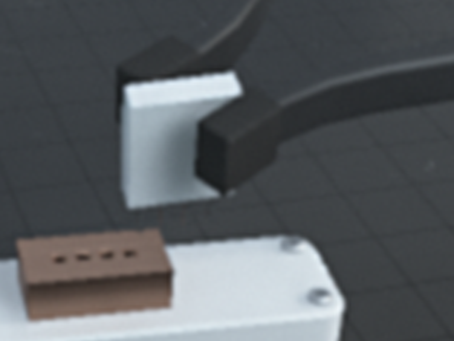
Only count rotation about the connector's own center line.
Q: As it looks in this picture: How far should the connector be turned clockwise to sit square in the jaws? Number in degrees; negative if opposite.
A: -31.4
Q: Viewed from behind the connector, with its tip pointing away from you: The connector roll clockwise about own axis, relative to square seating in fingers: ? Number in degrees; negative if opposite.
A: 31.4
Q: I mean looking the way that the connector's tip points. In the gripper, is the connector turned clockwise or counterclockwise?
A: clockwise
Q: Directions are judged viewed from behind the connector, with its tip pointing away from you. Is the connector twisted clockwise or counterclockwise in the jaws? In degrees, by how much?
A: clockwise, 31.4°
